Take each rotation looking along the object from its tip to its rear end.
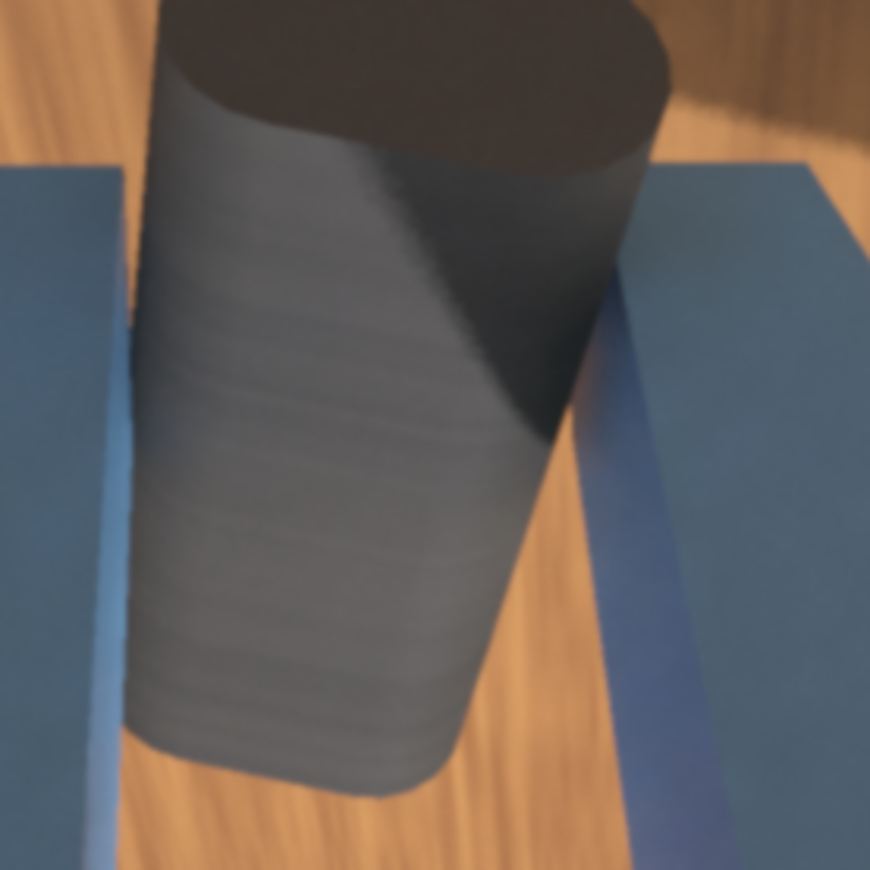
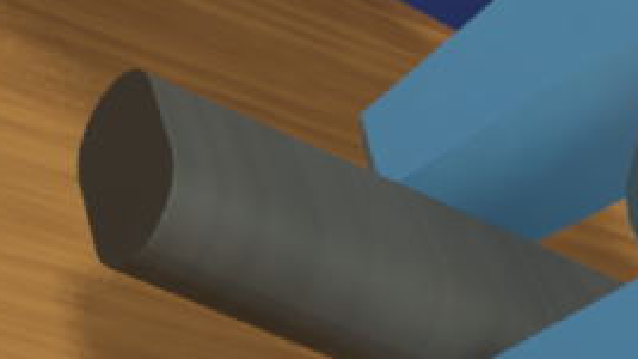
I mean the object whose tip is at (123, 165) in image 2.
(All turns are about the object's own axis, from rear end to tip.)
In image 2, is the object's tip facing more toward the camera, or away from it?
toward
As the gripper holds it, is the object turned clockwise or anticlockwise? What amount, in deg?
11.3° anticlockwise
